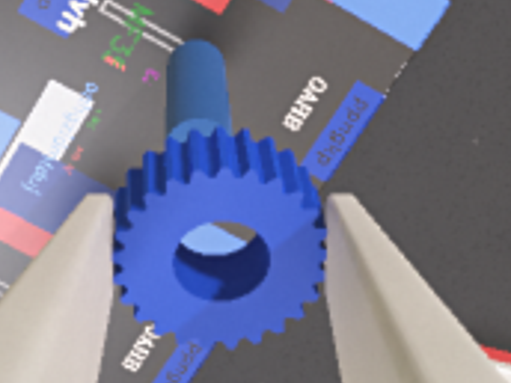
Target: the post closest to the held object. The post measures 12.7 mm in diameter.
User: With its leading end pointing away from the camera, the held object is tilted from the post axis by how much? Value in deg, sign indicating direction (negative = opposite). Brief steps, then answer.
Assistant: If it were straight, the held object would be seen about 27° from end-on
It's seen about 35° from end-on
Its tail end leans 35 - 27 = 8° away from the camera, so its leading end points toward the camera
So: -8
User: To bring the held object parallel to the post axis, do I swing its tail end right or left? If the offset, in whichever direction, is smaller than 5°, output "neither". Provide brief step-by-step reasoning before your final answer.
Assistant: Leading end at (216, 216)
10 mm back along its center line: (221, 257)
If it were straight, that would be at (218, 249)
The difference has a component of 2.1 px right
At about 7.08 px/mm, that's 2.1 / 7.08 = 0.3 mm
Its tail end leans asin(0.3 / 10) = 2° that way, so its leading end points left
So: neither
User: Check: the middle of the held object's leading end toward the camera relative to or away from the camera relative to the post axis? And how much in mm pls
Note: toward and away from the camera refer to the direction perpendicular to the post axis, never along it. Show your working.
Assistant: Leading end at (216, 216), post at (199, 151)
Gap along the axis ≈ 34.2 mm
Pushed straight on, it lands at (210, 128)
Its miss has a component of 22.4 px toward the camera
Scale that way ≈ 5.16 px/mm
Offset = 22.4 / 5.16 = 4.3 mm
So: Toward, 4.3 mm
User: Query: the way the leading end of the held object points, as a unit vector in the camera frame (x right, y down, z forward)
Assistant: [-0.06, -0.40, 0.91]
